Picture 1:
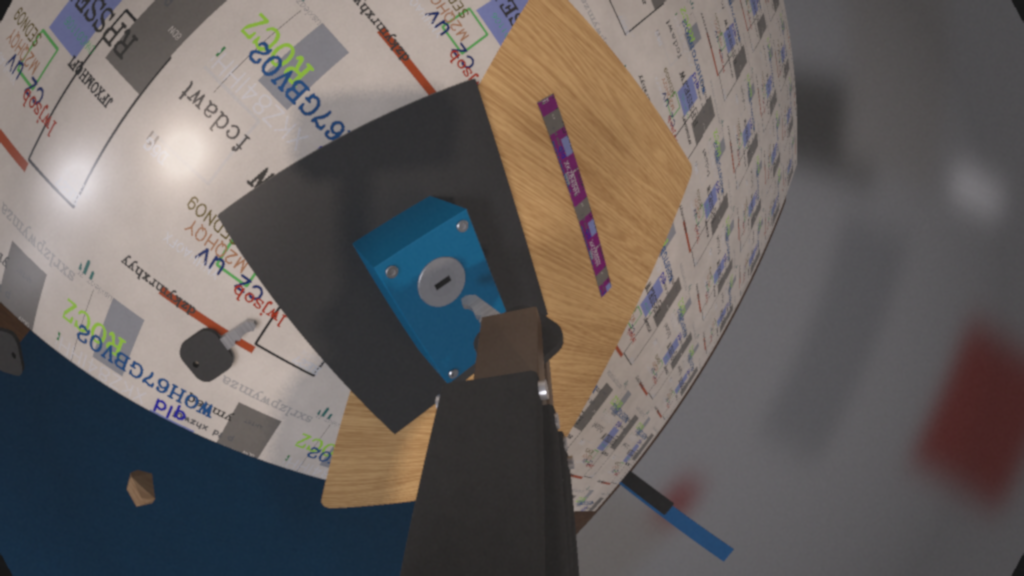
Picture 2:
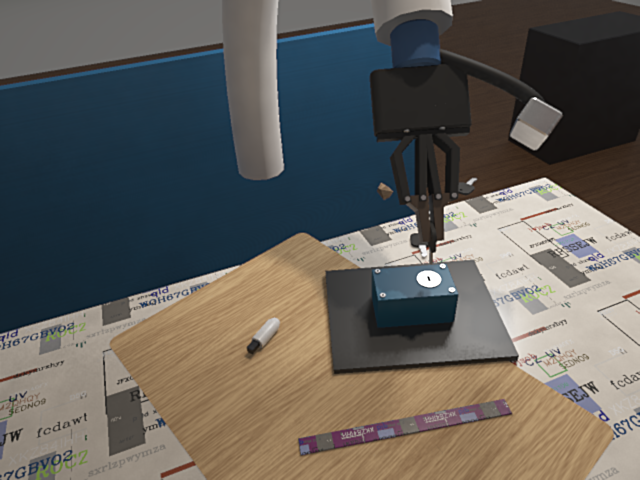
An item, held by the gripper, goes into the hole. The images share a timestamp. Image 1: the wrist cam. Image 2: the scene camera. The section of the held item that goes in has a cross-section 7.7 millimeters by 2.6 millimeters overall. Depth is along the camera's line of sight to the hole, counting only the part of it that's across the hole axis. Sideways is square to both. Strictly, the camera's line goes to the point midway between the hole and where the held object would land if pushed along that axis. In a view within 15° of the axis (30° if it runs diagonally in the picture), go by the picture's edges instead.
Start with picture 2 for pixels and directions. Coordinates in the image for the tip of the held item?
(430, 264)

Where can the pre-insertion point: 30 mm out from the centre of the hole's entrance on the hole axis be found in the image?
(431, 256)

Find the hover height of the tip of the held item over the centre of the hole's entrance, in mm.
20

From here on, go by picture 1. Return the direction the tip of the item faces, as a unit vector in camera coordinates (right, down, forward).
[-0.62, -0.39, 0.68]

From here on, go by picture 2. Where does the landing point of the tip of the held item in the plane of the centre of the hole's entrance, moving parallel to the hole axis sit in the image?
(428, 278)

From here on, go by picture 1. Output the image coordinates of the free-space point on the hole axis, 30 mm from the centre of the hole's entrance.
(478, 309)

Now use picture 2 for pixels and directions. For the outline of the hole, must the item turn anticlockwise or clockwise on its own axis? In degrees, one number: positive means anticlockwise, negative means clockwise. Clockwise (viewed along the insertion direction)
0

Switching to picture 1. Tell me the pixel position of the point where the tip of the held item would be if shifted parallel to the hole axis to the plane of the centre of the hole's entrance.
(442, 282)

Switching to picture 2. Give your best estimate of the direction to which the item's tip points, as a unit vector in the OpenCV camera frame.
[0.10, 0.79, 0.60]

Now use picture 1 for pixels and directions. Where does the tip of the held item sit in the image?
(464, 299)

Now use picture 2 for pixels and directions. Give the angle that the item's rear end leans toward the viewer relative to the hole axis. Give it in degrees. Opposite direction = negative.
1

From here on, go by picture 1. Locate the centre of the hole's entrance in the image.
(442, 282)

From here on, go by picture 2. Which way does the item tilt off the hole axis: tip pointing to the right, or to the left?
Right

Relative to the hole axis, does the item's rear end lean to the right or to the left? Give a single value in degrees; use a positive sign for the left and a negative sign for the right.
2

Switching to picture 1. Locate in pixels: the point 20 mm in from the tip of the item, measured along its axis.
(493, 321)

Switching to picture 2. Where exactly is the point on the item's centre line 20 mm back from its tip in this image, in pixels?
(431, 248)

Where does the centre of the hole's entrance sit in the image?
(428, 278)

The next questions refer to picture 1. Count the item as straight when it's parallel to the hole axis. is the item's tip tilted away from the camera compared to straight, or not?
no

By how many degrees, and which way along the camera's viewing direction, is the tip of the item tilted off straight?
3° toward the camera
